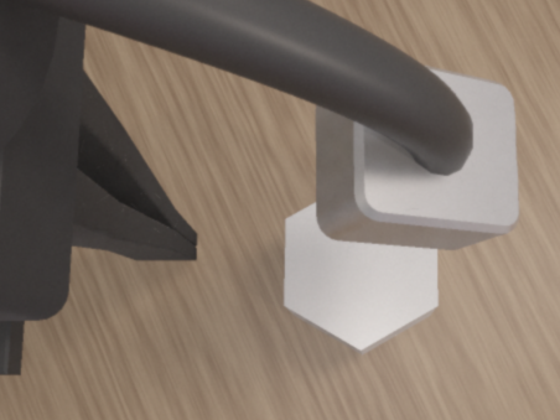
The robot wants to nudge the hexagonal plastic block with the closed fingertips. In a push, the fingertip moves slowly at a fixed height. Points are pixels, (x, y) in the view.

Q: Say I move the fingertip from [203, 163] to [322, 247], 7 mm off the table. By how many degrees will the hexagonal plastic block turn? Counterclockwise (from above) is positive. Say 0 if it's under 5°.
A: 0

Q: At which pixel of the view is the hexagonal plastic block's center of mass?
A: [361, 270]

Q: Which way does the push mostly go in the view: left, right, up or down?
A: right
